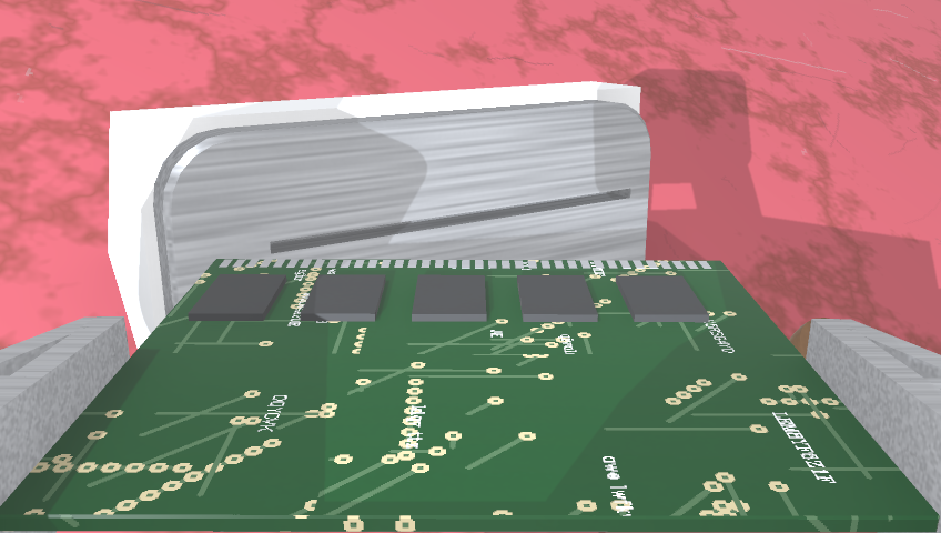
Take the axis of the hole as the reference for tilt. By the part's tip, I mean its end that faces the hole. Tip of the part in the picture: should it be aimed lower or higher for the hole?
lower

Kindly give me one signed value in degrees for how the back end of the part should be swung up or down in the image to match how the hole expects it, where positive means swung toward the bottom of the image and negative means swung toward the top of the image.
-16°

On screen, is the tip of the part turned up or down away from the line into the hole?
up

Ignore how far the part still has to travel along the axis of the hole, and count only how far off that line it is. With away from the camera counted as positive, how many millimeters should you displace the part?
14 mm

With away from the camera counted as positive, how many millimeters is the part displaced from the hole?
-14 mm

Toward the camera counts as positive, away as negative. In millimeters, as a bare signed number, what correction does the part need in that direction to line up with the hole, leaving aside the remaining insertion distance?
-14

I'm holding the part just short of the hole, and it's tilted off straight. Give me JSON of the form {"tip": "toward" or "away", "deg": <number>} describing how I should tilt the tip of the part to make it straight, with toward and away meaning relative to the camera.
{"tip": "toward", "deg": 28}

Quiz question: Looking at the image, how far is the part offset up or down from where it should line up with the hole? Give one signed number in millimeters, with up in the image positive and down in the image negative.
-8 mm

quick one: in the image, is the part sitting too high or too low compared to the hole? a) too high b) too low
b

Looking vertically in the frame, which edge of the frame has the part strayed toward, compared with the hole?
The bottom edge
